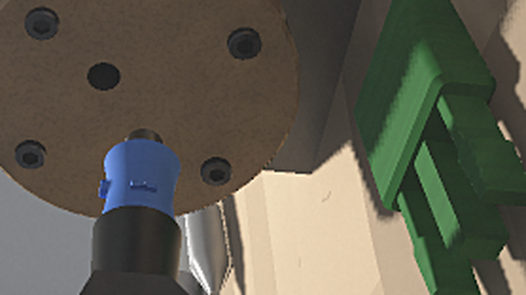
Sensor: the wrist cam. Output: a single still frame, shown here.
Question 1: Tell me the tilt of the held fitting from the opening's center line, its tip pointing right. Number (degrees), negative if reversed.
4.9
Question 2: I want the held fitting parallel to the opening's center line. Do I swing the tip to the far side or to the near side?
far side
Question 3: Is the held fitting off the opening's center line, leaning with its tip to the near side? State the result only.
yes
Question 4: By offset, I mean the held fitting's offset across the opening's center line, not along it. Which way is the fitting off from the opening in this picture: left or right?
right
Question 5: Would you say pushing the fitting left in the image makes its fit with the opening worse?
No
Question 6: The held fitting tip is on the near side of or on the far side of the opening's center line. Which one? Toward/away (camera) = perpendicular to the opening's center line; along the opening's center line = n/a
near side
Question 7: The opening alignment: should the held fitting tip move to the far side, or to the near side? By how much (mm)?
3.5 mm to the far side
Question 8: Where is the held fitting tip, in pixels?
[144, 141]
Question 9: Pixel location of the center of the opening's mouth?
[103, 76]
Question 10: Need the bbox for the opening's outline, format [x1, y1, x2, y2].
[87, 62, 120, 90]
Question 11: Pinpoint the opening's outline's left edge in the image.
[87, 77]
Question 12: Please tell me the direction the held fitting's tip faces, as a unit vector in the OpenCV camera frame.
[0.08, -0.58, 0.81]
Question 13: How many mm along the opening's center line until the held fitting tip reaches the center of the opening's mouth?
23.1 mm
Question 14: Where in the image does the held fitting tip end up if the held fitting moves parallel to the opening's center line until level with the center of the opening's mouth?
[140, 59]
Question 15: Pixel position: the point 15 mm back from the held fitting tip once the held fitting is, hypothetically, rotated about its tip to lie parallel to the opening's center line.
[147, 210]
